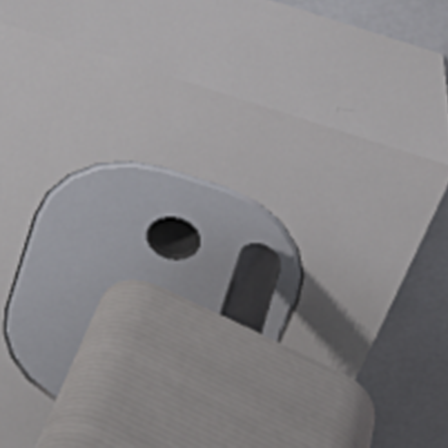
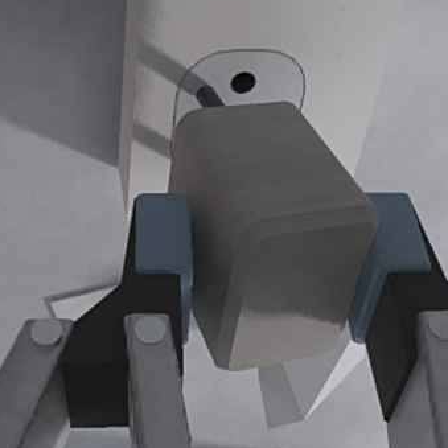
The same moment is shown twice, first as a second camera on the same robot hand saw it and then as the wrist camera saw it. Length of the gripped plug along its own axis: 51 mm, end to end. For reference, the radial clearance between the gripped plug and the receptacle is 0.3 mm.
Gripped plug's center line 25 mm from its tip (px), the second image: x=241, y=202
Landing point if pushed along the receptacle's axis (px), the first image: x=231, y=315
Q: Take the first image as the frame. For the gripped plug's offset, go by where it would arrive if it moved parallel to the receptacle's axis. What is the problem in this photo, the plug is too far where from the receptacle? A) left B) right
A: B
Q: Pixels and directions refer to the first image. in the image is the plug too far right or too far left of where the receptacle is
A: too far right
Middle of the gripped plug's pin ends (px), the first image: x=231, y=320
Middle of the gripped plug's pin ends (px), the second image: x=199, y=130
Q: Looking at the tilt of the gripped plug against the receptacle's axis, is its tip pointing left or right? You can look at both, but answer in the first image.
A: Right
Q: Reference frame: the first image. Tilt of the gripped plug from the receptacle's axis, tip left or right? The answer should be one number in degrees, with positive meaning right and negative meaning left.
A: +9
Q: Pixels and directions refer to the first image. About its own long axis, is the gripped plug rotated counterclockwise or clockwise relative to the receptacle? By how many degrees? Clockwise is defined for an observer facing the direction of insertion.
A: 2° clockwise
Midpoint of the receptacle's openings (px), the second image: x=237, y=119
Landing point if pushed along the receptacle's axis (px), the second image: x=198, y=128
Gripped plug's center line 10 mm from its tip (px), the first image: x=207, y=394
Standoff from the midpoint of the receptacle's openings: 0.7 mm
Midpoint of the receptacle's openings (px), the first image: x=148, y=304
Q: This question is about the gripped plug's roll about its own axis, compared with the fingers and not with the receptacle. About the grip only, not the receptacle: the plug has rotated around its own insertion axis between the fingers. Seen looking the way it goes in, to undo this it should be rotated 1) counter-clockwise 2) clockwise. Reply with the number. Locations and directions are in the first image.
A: 1
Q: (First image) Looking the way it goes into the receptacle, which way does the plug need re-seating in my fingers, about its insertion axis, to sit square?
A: Counterclockwise
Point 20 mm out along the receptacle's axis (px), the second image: x=259, y=177
